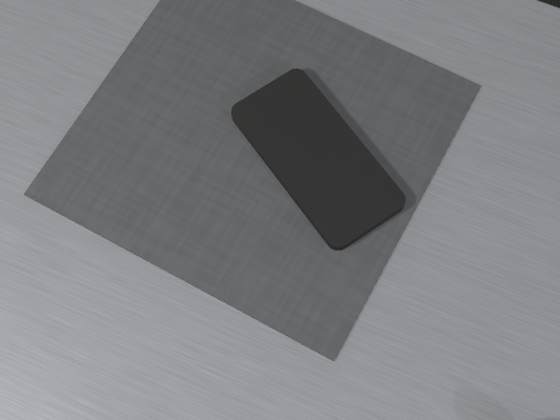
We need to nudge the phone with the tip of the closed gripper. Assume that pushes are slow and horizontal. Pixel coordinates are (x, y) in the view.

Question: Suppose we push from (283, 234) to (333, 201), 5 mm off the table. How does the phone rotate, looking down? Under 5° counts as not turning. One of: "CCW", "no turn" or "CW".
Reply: CCW
